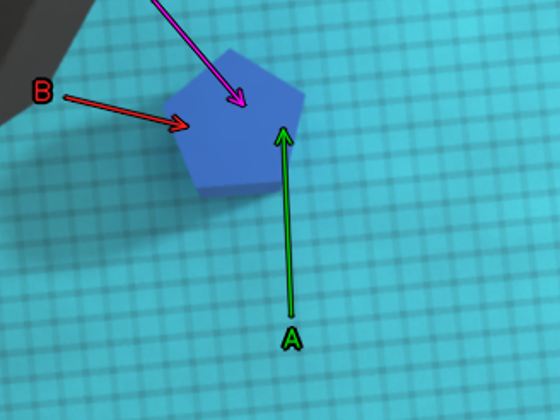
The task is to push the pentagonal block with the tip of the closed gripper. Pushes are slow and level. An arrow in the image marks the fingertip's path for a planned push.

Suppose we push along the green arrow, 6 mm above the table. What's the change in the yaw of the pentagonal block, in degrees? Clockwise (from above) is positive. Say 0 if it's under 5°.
-25
